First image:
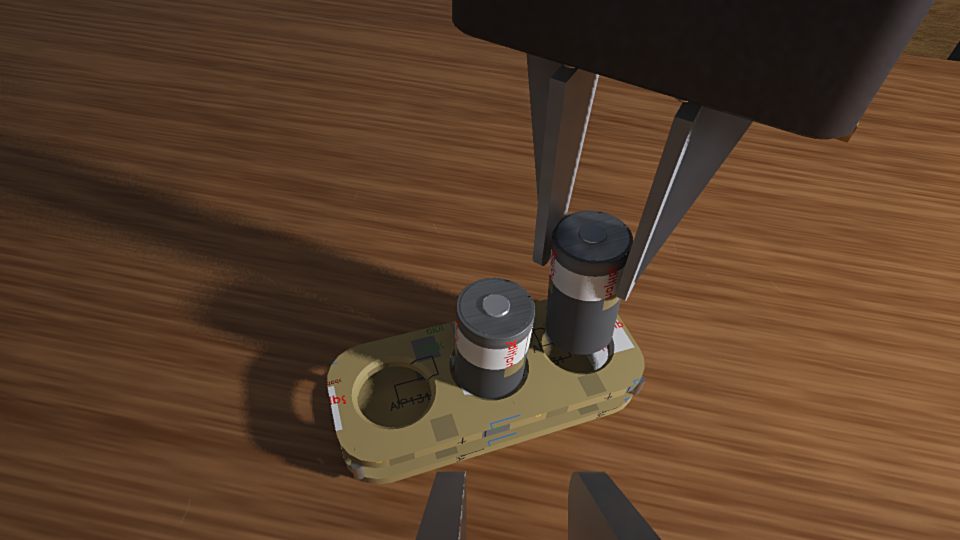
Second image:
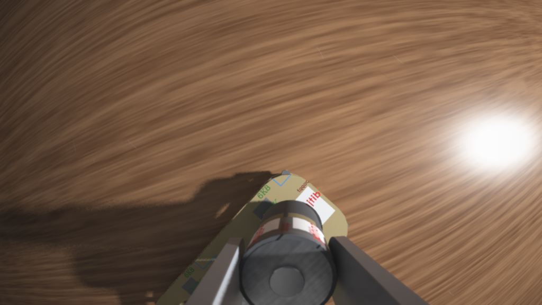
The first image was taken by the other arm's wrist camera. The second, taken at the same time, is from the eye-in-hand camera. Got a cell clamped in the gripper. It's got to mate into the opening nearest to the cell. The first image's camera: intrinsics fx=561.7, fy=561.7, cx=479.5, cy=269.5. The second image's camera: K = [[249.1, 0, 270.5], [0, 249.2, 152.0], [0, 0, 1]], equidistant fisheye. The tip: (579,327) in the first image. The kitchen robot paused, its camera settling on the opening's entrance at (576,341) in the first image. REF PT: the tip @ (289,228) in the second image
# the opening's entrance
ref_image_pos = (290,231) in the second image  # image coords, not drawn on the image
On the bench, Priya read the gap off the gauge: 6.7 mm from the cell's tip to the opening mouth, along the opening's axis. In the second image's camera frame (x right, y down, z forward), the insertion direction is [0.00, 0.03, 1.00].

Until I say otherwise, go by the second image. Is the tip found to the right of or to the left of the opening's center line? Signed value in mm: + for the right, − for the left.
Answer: 0

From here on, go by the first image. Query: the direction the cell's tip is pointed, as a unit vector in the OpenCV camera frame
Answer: [0.04, 0.70, 0.72]

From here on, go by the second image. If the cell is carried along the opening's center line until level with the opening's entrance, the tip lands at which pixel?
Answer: (288,225)

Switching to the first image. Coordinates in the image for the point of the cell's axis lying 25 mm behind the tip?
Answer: (584,293)

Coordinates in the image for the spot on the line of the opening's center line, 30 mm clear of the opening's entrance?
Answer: (587,303)

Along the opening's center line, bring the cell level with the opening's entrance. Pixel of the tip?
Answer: (576,335)

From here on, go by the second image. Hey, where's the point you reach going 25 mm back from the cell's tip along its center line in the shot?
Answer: (289,244)

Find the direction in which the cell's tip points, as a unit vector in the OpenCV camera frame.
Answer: [0.09, 0.01, 1.00]

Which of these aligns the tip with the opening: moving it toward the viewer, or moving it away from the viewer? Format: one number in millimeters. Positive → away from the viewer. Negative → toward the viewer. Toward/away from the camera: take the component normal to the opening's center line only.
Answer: 4

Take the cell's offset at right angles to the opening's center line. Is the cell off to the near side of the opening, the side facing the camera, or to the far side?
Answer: near

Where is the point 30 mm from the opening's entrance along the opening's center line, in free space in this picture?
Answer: (295,248)

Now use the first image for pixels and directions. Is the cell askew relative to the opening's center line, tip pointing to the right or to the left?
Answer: right

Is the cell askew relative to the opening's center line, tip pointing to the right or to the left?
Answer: right
